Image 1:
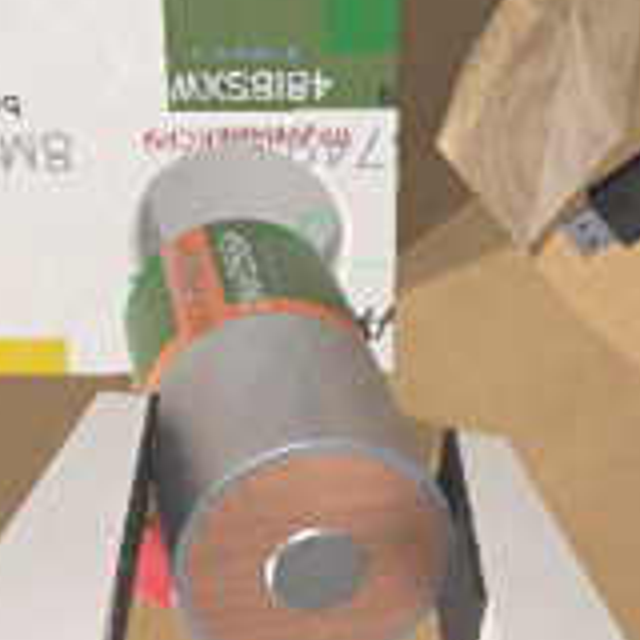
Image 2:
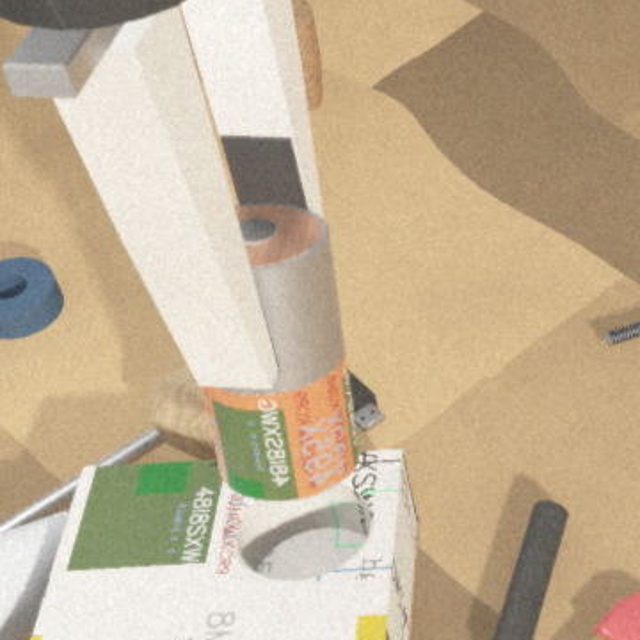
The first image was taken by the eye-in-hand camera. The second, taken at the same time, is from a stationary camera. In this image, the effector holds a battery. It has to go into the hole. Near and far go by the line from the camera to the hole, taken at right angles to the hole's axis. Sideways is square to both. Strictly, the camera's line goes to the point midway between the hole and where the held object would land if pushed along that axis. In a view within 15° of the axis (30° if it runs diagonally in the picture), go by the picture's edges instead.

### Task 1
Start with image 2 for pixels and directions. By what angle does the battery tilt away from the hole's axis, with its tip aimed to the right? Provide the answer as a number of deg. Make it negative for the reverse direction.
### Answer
-6
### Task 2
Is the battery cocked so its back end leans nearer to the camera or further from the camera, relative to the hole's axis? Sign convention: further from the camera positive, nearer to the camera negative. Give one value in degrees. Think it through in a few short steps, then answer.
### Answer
If it were straight, the battery would be seen about 45° from end-on
It's seen about 55° from end-on
Its back end leans 55 - 45 = 10° further from the camera, so its tip points nearer to the camera
Final answer: 10
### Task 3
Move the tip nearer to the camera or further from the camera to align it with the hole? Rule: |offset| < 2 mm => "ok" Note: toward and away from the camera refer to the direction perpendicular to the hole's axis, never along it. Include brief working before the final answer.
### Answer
Image 2: tip at (290, 461), hole at (303, 524)
Image 1: tip at (233, 318), hole at (241, 245)
Let g be the gap along the axis, d the offset away from image 2's camera, and s the offset to the right in image 2
s ≈ 1.5 mm
In image 2 it looks 15.6 mm out along the axis: 0.68 g + 0.73 d = 15.6
In image 1 it looks -0.1 mm across the axis (right is positive): 0.91 d + 0.42 s = -0.1
Solving: g = 23.8 mm, d = -0.8 mm
Final answer: ok
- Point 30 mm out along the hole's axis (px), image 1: (233, 326)
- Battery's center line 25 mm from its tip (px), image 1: (262, 403)
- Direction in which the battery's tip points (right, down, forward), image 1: [-0.16, -0.46, 0.87]
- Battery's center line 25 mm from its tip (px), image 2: (275, 374)
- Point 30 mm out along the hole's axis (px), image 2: (278, 443)
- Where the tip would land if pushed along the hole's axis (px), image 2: (309, 525)
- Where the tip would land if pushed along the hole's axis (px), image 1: (239, 255)
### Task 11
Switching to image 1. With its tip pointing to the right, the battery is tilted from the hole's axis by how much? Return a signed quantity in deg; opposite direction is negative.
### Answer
-11
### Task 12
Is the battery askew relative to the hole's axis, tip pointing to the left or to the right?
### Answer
Left
